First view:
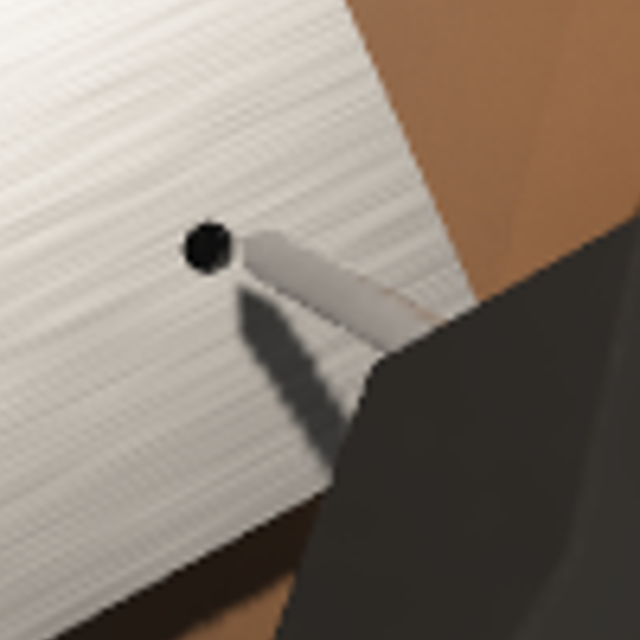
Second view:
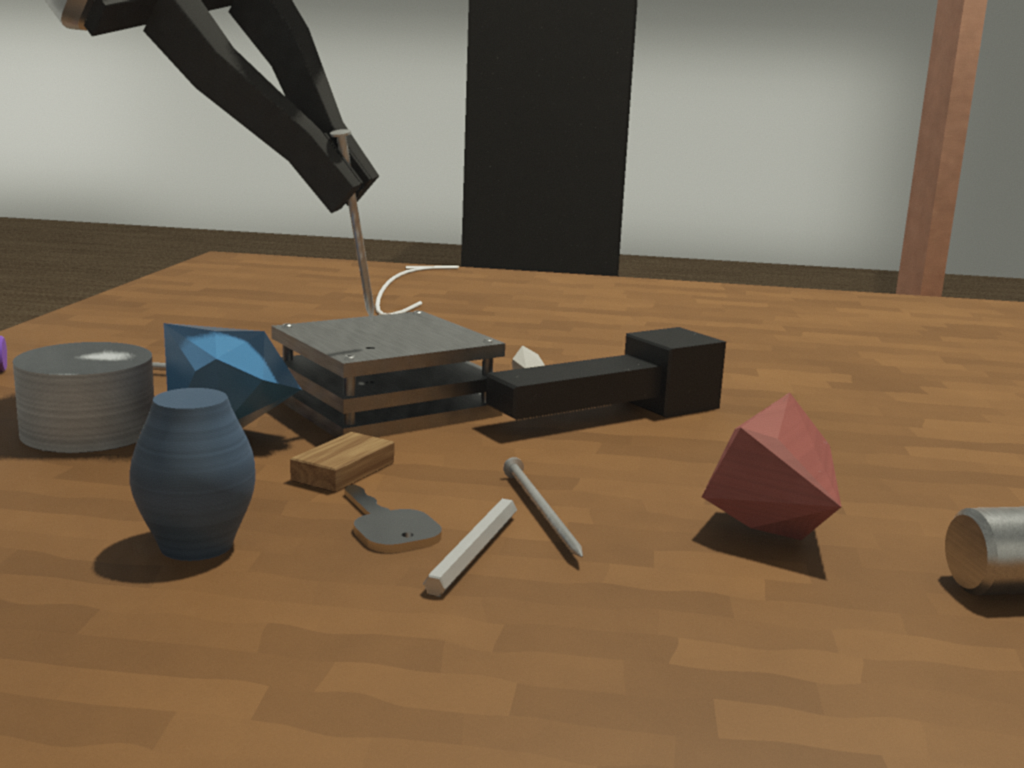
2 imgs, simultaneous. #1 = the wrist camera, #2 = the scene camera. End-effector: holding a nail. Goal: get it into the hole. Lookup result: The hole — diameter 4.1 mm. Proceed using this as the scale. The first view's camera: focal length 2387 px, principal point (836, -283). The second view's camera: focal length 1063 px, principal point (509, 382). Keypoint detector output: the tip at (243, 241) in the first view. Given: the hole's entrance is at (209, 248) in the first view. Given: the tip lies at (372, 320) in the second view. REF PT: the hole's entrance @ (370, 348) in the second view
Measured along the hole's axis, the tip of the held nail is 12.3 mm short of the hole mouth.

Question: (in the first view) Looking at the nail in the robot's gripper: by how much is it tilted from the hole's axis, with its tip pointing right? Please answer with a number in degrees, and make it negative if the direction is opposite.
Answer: -9
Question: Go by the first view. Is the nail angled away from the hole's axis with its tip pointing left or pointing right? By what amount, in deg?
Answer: Left, 9°
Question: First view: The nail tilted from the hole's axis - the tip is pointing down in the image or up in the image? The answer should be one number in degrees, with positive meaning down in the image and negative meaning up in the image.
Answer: -9
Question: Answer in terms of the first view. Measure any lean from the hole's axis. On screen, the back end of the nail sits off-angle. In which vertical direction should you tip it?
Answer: Up
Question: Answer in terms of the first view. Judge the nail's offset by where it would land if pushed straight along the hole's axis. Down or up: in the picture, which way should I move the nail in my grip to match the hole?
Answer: down
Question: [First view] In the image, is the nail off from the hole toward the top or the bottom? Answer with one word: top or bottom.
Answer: top
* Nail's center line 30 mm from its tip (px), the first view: (391, 323)
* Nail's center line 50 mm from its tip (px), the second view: (353, 207)
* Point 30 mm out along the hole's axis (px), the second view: (370, 279)
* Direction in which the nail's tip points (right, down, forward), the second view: [0.10, 0.89, 0.45]
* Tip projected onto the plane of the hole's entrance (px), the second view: (371, 348)
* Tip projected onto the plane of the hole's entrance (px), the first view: (217, 239)
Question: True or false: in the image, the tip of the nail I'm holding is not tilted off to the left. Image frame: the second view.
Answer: True
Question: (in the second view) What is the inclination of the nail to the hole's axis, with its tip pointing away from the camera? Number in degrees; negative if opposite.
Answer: 10
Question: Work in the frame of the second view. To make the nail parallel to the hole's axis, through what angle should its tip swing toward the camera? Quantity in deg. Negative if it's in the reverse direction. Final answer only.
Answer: 10
